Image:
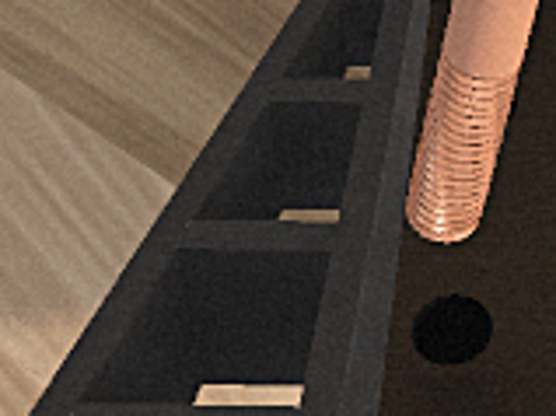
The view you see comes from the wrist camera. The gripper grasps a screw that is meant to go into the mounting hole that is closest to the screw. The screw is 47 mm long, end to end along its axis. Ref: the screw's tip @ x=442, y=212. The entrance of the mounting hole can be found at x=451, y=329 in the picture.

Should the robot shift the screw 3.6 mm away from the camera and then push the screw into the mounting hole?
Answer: Not yet. That move goes the wrong way. Tilt the screw's rear end 12 degrees left, pivoting on its tip. Shift the screw 3.6 mm toward the camera. Then guide it straight in.
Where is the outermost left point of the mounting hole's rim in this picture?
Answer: x=411, y=333
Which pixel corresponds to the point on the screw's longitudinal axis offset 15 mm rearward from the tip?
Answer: x=467, y=111
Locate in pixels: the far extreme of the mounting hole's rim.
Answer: x=450, y=294
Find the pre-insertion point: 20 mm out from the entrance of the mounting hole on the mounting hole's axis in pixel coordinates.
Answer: x=445, y=199
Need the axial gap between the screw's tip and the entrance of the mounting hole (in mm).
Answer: 13.9 mm
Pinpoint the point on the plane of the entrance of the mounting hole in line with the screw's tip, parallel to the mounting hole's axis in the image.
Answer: x=447, y=300
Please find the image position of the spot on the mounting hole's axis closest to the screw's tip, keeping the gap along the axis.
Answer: x=447, y=240
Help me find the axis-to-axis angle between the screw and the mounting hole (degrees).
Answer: 12 degrees
